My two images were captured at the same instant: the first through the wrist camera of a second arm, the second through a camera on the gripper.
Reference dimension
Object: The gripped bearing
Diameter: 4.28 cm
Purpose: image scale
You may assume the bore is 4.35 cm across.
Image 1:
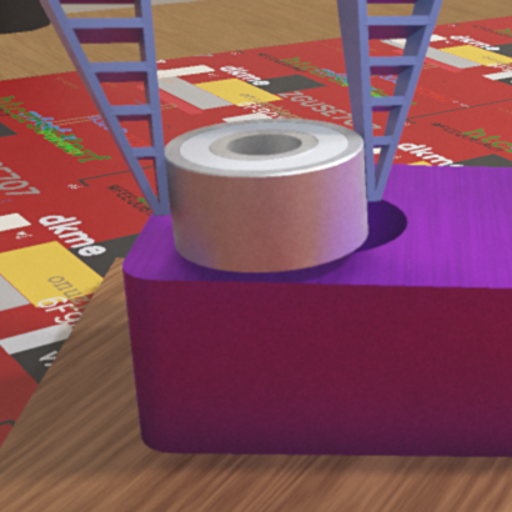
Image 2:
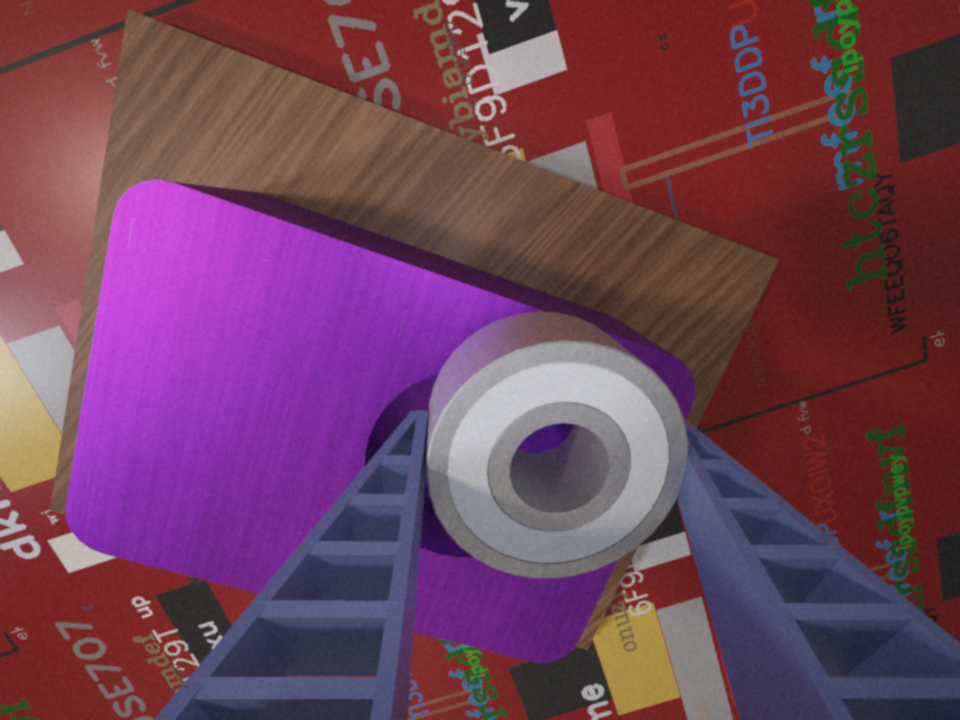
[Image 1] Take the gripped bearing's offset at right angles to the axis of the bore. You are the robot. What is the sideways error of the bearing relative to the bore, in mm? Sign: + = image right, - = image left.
-10 mm
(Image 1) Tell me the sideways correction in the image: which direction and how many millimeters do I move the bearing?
Right, 10 mm
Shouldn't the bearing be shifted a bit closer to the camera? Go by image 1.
No
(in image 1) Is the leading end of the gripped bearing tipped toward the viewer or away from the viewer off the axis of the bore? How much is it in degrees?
Toward, 1 degree
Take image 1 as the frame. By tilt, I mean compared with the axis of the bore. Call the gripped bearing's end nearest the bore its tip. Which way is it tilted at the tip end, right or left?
right
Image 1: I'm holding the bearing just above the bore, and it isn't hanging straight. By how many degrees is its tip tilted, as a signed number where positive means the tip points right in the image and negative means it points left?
2°
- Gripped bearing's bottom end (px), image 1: (272, 235)
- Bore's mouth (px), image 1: (316, 220)
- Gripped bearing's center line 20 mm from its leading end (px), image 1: (264, 149)
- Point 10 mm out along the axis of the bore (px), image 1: (316, 180)
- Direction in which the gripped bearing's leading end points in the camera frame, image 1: [0.00, 0.89, 0.45]
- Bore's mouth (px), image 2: (469, 468)
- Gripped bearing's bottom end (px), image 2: (536, 416)
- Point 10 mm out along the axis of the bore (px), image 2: (470, 492)
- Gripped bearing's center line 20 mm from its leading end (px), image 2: (558, 466)
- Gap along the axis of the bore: 3 mm
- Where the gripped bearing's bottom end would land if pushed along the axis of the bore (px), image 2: (534, 412)
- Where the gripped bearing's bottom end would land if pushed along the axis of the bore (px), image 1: (273, 245)
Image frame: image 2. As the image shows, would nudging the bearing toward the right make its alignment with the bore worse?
Yes
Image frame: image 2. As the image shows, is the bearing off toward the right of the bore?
Yes
